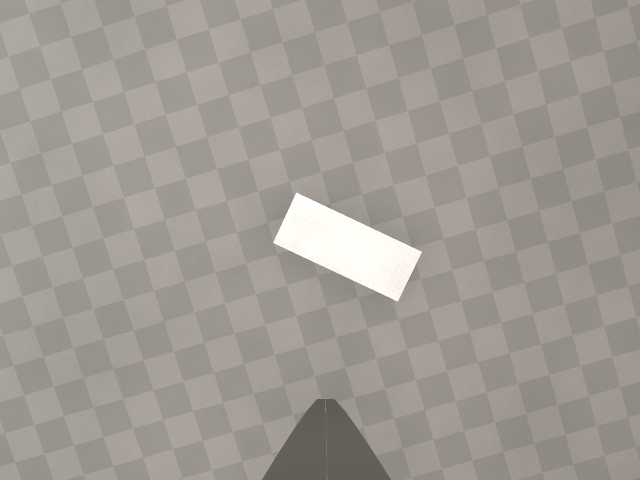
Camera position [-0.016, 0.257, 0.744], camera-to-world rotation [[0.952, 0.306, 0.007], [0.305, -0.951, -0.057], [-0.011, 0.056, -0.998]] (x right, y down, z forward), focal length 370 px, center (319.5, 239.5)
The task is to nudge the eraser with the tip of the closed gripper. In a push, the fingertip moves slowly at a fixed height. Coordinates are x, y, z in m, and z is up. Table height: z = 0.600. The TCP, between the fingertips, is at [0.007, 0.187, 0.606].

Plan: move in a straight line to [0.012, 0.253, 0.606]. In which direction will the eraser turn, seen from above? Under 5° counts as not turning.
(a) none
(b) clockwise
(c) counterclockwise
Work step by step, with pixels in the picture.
The push goes from [325, 411] to [394, 251].
In the picture, it goes mostly up.
The center of mass is at [346, 246].
The push's line passes right of the center of mass.
Pushing up, right of the center of mass, turns it counterclockwise.
Answer: c
